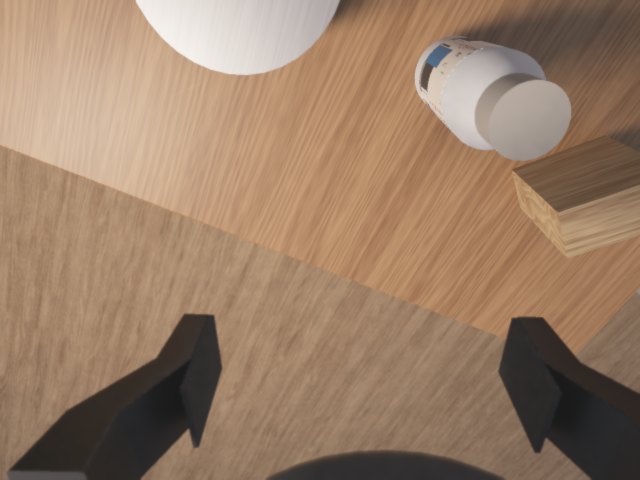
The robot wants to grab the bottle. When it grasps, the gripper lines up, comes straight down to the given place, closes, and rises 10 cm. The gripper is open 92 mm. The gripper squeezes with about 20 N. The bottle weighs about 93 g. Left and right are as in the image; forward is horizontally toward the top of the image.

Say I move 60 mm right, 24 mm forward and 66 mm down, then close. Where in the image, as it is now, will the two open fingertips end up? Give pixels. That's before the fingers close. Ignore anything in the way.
(386, 196) and (604, 196)

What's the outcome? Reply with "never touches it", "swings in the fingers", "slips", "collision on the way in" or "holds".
never touches it

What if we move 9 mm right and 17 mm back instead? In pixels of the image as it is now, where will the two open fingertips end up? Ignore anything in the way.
(250, 380) and (520, 383)

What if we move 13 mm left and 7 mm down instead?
(186, 327) and (458, 330)

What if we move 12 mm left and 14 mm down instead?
(193, 314) and (454, 316)
